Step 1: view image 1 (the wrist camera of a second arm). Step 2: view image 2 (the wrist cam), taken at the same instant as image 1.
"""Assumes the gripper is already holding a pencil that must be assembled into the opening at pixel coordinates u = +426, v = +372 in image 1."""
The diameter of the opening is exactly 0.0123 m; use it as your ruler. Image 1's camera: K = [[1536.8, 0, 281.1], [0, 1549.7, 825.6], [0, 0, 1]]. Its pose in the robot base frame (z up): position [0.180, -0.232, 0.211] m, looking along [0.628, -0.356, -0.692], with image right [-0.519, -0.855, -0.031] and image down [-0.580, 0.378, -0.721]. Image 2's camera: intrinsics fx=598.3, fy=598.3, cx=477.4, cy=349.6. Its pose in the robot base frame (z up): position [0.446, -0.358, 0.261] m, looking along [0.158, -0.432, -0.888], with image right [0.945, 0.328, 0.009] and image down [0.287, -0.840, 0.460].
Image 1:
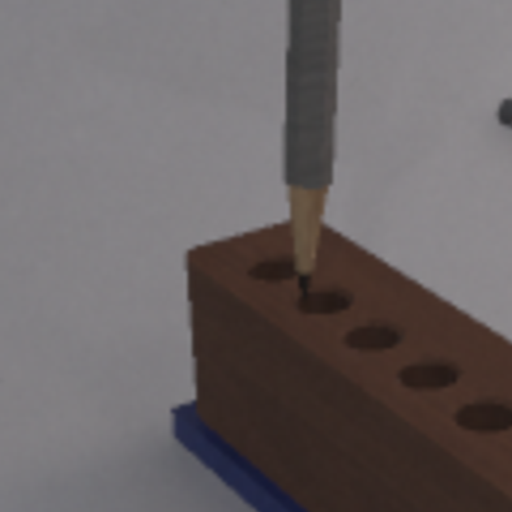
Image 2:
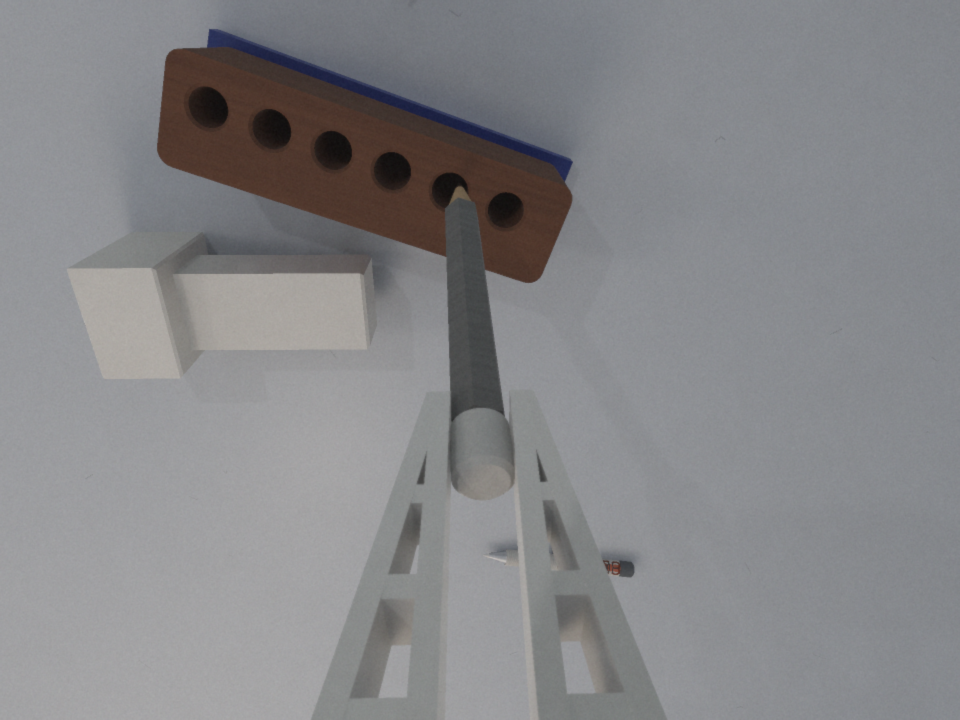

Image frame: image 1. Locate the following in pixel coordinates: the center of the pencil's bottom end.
x=303, y=299
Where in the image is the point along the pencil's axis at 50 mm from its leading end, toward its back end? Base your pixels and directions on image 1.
x=313, y=45
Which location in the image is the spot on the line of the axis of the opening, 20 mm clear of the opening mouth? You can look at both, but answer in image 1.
x=430, y=276
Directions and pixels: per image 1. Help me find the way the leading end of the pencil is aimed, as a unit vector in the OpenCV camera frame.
[-0.03, 0.82, 0.58]
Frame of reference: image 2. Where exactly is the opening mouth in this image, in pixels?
x=332, y=151
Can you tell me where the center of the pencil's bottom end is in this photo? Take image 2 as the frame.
x=459, y=184
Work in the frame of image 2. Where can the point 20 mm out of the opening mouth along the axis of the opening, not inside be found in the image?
x=318, y=162
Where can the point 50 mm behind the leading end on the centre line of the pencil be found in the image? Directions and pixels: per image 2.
x=464, y=253
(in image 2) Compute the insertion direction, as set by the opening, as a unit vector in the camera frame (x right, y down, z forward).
[-0.01, -0.46, 0.89]
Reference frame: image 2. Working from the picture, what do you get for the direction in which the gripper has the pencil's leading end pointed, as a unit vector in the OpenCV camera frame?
[-0.06, -0.59, 0.81]
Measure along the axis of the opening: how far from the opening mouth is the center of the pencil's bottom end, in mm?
0 mm
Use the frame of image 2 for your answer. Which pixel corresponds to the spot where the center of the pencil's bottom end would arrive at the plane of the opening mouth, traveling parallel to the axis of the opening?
x=459, y=184
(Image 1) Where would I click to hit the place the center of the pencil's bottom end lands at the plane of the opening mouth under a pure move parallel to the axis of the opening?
x=303, y=300
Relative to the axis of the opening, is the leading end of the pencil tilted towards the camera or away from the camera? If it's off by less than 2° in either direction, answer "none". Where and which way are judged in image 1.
towards
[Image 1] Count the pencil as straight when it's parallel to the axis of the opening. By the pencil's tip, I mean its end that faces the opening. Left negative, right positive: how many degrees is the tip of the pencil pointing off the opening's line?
-3°
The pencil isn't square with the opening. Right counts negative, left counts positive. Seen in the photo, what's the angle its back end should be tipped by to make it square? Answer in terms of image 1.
3°
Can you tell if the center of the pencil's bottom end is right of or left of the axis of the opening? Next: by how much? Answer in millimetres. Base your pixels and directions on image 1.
left, 26 mm
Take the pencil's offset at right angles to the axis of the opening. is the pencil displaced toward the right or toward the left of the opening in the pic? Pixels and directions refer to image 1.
toward the left
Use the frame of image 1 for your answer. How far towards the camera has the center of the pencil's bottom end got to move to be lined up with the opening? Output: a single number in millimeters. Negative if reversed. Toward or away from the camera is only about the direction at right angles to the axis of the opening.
33
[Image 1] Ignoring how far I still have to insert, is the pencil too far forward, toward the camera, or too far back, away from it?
It's too far back.
